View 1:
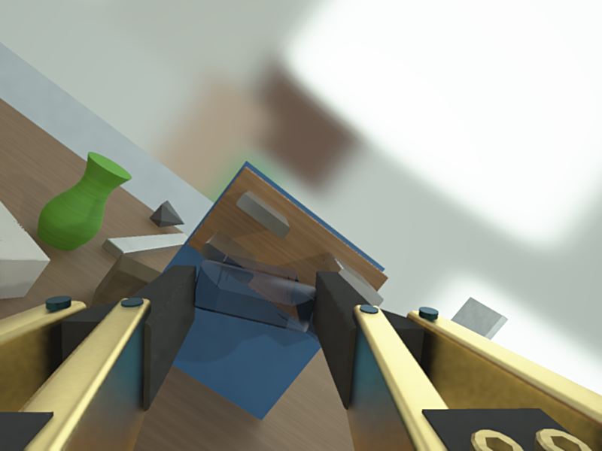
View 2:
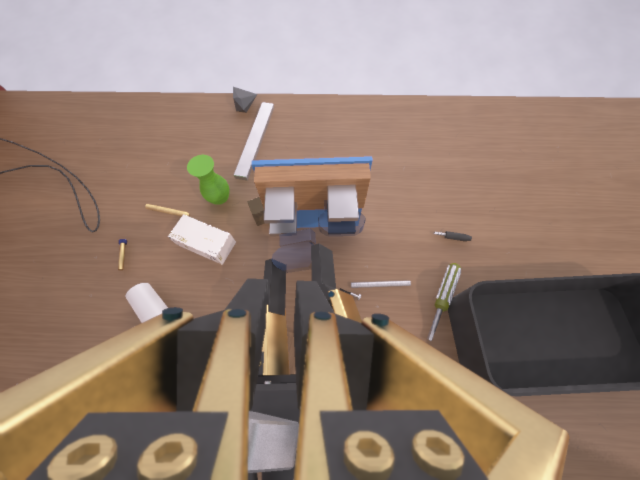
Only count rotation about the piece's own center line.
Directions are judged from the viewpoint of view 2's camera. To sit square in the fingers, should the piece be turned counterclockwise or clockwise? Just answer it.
counterclockwise

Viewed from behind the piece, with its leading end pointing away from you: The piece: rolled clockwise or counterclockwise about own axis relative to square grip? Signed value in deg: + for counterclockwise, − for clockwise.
-11
